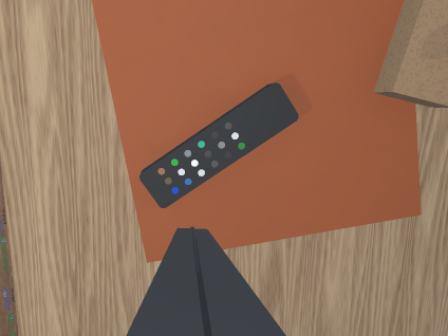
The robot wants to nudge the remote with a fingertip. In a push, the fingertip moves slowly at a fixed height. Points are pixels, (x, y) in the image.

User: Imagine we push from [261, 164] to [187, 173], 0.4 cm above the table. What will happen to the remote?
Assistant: It slides, and turns clockwise by about 15° (seen from above).
